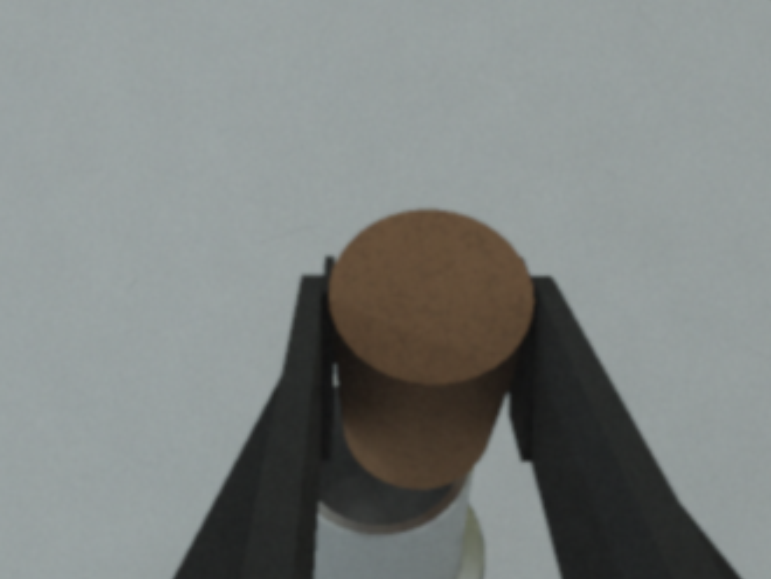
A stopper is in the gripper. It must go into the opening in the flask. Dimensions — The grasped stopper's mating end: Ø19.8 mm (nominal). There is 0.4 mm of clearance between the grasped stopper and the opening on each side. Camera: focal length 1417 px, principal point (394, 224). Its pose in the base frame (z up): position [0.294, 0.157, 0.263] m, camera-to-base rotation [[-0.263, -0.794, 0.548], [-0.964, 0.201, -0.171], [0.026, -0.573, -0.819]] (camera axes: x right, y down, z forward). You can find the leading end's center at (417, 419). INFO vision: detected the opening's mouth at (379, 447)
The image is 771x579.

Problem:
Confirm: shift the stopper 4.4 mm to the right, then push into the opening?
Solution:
No. That move goes the wrong way. Shift the stopper 4.4 mm to the left. Then slide it straight in.
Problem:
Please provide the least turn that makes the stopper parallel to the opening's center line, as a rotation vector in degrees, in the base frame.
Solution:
[0, 1, 0]
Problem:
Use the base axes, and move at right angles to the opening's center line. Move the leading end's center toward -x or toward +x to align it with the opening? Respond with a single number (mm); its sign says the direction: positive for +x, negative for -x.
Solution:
1.0
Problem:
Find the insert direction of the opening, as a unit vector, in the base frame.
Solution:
[0.00, 0.00, -1.00]
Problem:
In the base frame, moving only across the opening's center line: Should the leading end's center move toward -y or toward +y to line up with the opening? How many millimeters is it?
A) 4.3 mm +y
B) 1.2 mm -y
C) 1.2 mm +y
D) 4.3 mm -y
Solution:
A
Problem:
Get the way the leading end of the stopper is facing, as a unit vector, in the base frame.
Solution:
[0.02, 0.00, -1.00]
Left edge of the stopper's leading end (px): (343, 414)
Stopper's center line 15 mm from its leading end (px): (424, 359)
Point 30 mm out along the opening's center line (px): (384, 321)
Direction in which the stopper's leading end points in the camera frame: [-0.03, 0.56, 0.83]
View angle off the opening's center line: 26.0°
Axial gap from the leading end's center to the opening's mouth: 7.2 mm
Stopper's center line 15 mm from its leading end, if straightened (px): (423, 357)
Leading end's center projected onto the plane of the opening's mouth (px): (415, 446)
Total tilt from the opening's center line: 1.1°
